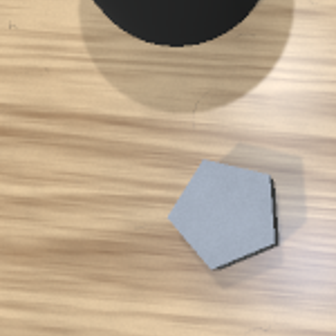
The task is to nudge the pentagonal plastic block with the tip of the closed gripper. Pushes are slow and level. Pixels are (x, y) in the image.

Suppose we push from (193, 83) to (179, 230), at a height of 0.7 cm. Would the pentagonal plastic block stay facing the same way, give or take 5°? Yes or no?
No

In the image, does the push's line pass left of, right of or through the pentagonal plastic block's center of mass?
Left of it

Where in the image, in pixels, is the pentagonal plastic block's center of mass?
(229, 215)
